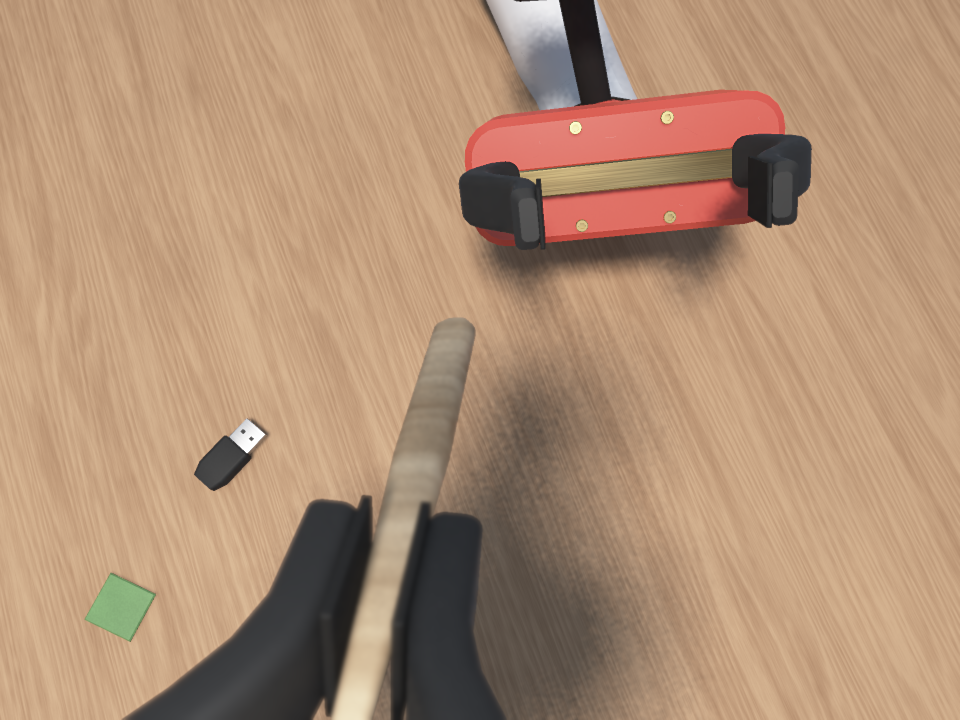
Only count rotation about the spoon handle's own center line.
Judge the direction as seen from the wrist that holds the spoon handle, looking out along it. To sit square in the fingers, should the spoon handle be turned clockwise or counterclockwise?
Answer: clockwise
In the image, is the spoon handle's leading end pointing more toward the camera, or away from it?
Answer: away
